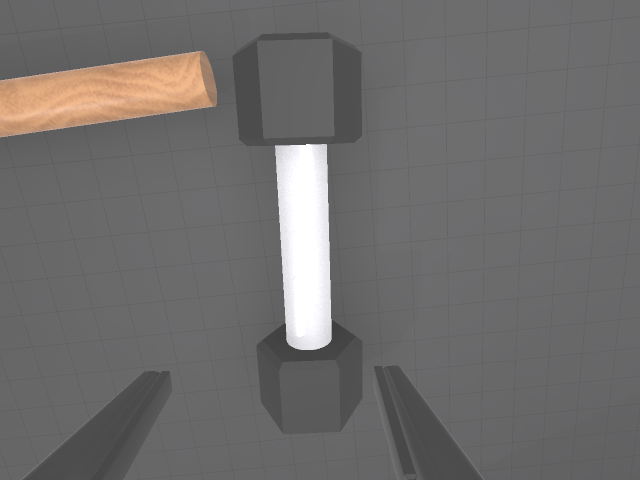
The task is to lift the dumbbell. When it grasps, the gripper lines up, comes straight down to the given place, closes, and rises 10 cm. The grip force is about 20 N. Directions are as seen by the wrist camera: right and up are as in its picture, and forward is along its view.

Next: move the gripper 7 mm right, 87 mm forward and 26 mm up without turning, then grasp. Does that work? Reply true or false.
false

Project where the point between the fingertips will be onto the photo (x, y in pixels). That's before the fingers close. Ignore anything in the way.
[311, 255]

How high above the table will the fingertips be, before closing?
36 mm

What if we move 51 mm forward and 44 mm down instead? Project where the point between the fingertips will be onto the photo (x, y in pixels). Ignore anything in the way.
[290, 446]

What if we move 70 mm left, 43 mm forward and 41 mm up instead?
[91, 217]
